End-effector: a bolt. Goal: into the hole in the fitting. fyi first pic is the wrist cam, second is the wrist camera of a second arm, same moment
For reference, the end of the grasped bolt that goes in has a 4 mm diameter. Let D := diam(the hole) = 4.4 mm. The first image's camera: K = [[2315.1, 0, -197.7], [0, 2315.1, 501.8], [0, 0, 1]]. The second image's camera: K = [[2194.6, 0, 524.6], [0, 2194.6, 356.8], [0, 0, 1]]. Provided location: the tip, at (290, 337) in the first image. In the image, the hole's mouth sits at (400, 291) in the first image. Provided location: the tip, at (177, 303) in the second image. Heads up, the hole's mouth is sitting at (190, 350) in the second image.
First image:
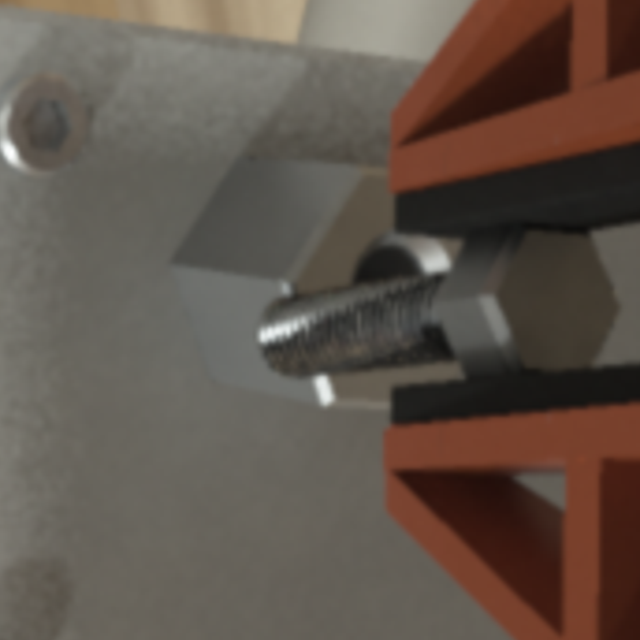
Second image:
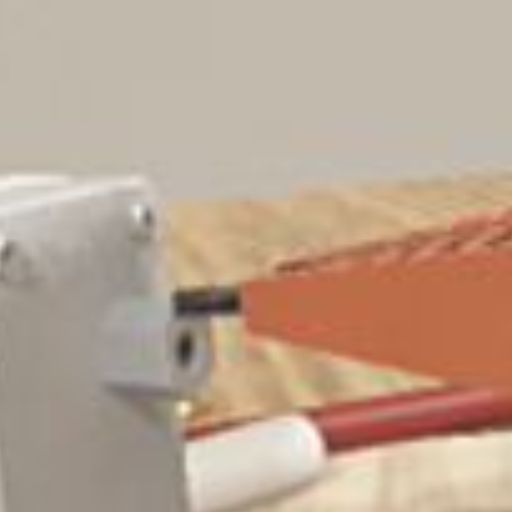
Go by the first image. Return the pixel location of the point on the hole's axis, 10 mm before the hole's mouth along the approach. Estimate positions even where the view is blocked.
(543, 313)
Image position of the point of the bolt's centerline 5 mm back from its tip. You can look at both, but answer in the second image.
(215, 301)
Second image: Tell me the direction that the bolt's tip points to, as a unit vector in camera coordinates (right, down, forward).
[-0.97, 0.04, 0.25]
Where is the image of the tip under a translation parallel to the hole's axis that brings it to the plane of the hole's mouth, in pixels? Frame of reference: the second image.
(174, 303)
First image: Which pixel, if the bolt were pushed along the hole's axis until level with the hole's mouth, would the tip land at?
(284, 336)
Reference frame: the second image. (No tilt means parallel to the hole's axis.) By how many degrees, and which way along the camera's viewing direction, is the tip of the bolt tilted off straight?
11° toward the camera
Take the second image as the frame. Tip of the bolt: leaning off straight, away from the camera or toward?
Toward
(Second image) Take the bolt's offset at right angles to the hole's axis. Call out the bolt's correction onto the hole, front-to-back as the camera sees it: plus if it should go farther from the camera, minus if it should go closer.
+3.6 mm
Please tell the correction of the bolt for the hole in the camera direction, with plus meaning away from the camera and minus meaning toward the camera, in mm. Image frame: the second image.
+3.6 mm
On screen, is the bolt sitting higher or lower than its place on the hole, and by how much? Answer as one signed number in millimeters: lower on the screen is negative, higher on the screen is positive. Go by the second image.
+5.7 mm
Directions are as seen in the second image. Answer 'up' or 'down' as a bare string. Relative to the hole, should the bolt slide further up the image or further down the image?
down
